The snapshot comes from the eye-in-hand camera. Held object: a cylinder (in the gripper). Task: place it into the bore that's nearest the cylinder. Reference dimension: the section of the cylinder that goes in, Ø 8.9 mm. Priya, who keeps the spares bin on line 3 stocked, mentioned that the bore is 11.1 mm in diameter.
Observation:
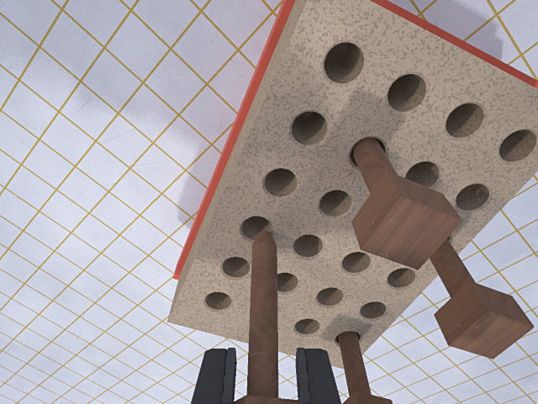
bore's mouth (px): (256, 229)

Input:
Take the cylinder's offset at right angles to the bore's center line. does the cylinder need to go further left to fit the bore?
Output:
yes

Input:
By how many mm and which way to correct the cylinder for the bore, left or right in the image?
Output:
3.0 mm left
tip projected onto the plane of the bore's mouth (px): (264, 232)
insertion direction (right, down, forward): [0.00, -0.55, 0.83]
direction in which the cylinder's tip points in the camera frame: [0.01, -0.78, 0.62]
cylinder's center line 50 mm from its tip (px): (262, 383)

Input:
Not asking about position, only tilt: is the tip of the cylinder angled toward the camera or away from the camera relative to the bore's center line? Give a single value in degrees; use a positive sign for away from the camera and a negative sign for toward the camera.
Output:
-18

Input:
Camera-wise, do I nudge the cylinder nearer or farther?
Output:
nearer

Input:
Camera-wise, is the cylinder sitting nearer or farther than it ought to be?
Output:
farther
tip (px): (264, 234)
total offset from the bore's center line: 3.2 mm
